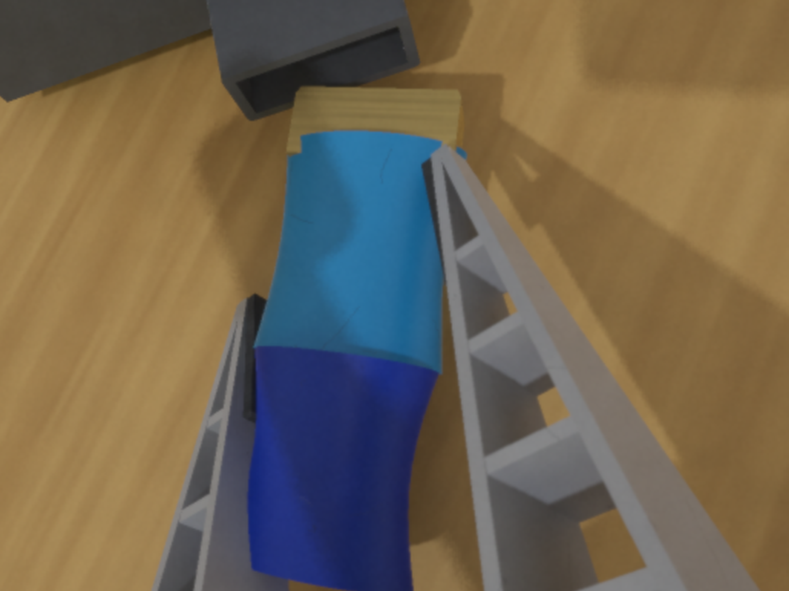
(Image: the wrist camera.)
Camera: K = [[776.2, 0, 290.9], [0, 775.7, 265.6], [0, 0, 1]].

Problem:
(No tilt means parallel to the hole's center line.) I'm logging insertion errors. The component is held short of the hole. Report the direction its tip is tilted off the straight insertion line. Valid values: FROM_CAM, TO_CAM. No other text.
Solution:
TO_CAM
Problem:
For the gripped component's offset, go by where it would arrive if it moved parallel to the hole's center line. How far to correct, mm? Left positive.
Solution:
8 mm
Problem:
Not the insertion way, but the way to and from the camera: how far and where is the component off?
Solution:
4 mm too far from the camera
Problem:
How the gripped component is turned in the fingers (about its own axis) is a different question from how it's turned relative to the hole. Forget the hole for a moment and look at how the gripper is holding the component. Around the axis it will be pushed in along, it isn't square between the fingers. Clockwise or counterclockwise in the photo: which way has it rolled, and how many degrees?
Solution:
clockwise, 30.3 degrees
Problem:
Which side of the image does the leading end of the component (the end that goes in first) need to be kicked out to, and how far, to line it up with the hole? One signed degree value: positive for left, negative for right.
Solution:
21.1°
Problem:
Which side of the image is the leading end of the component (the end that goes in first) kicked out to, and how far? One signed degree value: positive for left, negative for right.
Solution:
-21.1°
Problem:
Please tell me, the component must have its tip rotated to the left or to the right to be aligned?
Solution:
To the left.
